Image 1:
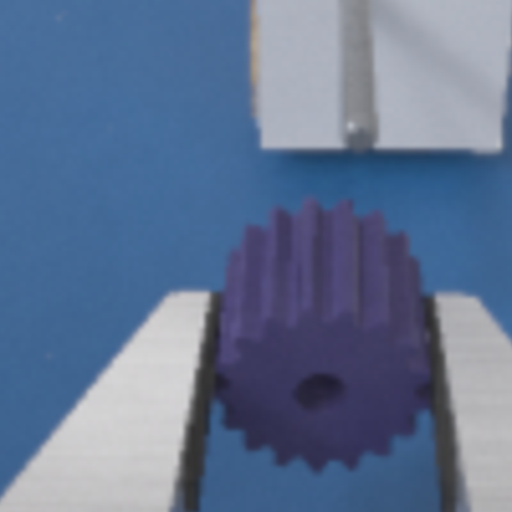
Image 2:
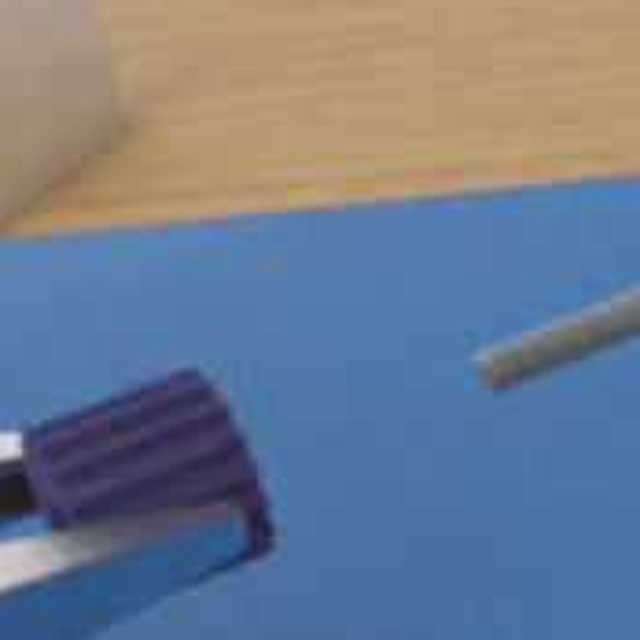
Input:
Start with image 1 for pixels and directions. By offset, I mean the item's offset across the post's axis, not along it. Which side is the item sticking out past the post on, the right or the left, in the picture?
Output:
left

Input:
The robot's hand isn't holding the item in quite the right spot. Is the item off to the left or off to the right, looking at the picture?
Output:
It's off to the left.

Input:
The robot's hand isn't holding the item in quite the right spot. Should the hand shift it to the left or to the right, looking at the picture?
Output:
It should shift it to the right.
